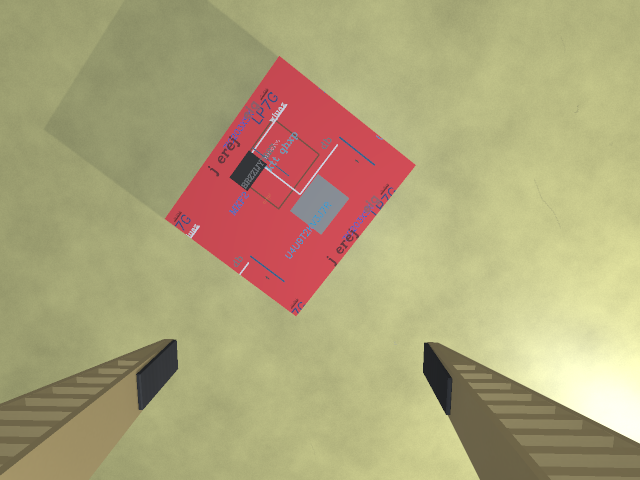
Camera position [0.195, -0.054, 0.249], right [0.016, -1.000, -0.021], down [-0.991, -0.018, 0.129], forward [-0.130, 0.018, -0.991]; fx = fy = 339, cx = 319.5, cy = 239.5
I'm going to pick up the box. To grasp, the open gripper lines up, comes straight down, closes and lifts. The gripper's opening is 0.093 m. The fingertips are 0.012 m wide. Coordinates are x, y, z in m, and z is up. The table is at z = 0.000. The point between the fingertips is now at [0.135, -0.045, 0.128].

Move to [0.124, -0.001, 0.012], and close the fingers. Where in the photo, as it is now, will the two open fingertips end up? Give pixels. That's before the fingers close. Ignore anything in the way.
[187, 292] and [315, 294]

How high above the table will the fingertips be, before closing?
0.012 m

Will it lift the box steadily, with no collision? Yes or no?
No

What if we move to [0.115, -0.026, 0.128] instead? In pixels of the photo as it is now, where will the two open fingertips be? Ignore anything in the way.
[131, 400] and [370, 404]

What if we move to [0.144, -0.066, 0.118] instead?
[238, 323] and [469, 325]

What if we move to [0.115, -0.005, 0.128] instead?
[78, 399] and [316, 403]

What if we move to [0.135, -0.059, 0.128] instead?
[214, 354] and [460, 358]

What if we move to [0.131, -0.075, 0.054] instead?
[281, 303] and [438, 305]

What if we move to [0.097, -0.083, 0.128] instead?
[278, 448] and [517, 452]

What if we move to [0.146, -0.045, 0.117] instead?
[188, 315] and [417, 317]
